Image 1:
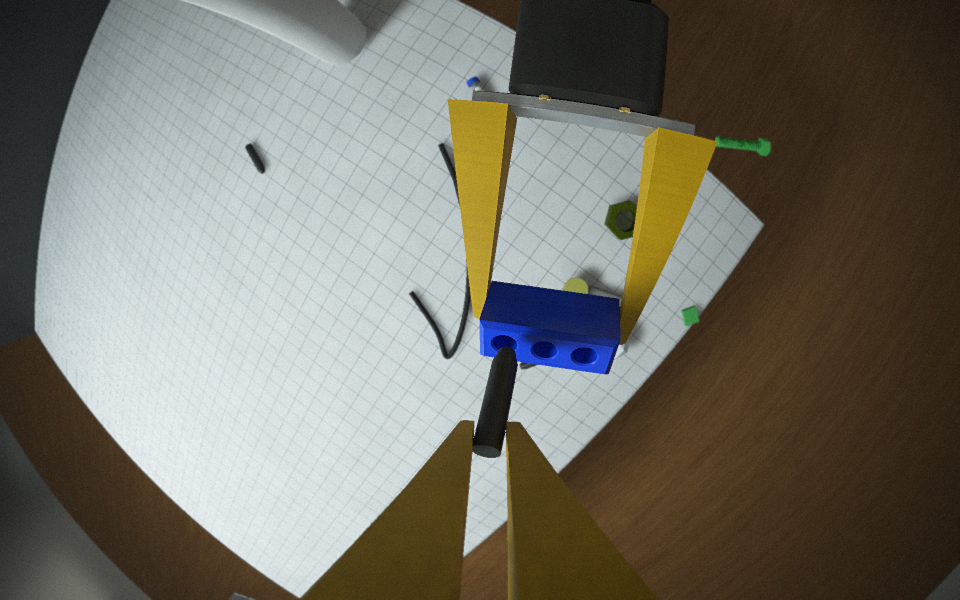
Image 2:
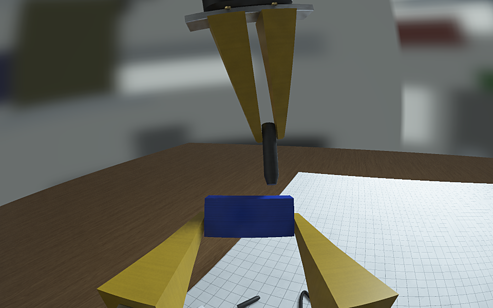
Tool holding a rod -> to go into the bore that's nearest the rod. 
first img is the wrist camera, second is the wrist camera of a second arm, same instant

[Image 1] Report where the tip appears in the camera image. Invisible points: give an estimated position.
[507, 351]
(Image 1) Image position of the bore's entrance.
[504, 344]
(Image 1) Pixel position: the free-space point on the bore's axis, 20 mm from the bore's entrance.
[495, 379]
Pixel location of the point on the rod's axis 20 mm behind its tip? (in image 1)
[499, 390]
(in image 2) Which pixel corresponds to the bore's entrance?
[274, 196]
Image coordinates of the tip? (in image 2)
[271, 184]
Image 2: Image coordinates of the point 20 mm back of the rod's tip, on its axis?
[270, 158]
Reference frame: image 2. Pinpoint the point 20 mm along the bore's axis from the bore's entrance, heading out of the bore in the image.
[273, 170]
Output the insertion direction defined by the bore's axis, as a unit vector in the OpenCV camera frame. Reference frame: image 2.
[0.00, 0.96, -0.27]
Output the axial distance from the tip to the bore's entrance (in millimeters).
8
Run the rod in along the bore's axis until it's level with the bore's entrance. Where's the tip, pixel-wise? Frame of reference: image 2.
[272, 195]
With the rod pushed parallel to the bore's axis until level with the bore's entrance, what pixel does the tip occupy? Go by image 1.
[510, 337]
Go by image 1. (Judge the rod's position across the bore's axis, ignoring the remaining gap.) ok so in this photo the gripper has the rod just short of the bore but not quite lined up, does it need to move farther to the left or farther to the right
farther to the left
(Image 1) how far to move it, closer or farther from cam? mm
farther, 6 mm
